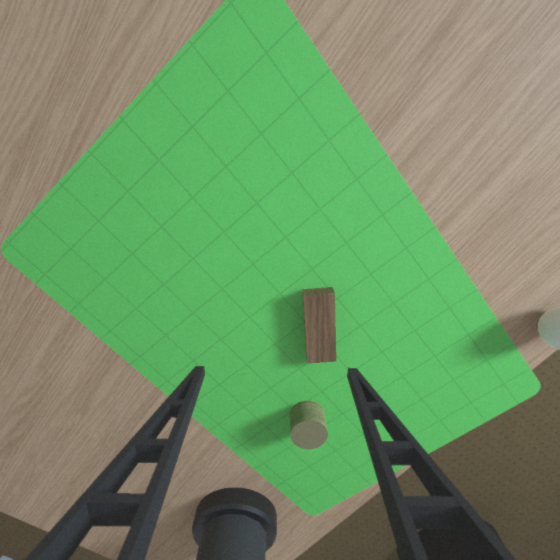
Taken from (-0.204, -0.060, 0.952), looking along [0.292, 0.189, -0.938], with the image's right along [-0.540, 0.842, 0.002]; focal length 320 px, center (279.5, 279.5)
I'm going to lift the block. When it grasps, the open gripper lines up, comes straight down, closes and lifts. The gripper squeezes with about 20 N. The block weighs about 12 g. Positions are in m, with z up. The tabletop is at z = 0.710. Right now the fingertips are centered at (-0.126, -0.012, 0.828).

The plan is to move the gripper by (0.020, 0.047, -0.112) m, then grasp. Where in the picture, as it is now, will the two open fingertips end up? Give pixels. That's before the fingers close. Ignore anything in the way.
(272, 330) and (351, 331)

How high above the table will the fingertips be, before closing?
0.006 m

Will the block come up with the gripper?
Yes

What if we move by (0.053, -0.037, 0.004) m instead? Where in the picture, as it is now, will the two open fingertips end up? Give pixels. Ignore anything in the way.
(82, 419) and (221, 420)

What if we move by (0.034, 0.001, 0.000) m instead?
(174, 419) and (307, 421)

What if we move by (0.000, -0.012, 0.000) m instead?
(181, 358) and (326, 360)

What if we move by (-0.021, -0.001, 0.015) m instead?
(219, 354) and (385, 356)

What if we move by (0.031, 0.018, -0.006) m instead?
(209, 421) and (336, 422)

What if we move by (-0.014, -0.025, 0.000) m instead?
(169, 322) and (321, 324)

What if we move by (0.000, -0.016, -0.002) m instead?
(174, 351) and (318, 353)
